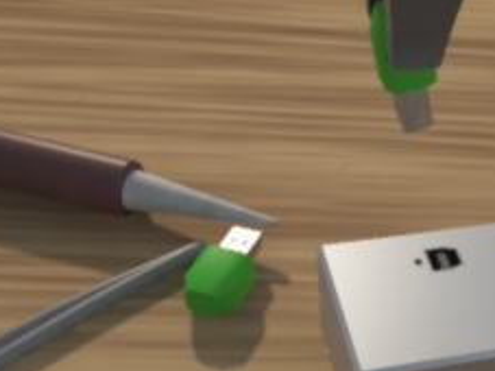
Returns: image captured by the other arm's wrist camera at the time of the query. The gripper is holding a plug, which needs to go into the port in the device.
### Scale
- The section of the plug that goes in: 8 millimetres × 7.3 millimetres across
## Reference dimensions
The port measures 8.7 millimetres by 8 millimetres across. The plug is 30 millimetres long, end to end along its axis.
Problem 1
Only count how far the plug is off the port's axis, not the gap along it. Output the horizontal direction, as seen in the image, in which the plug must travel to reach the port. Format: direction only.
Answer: right

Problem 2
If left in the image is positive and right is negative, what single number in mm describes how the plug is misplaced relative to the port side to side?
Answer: +7.9 mm

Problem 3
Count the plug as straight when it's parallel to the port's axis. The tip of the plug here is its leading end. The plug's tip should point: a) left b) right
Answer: a

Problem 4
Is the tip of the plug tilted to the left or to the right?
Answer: The tip is tilted to the right.
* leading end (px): [416, 123]
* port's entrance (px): [443, 258]
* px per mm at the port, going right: 3.9
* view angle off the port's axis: 51.2°
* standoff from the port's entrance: 39.3 mm
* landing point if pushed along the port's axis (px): [413, 252]
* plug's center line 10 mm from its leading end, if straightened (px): [416, 86]
